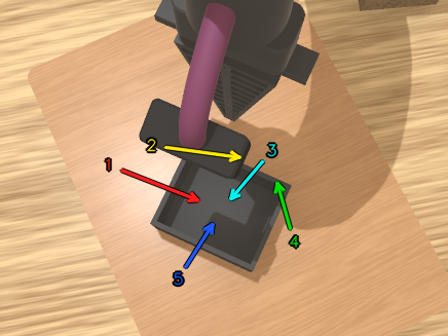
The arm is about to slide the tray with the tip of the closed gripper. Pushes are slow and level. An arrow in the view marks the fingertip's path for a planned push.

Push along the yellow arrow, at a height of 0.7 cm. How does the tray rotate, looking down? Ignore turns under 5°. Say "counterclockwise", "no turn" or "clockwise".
clockwise
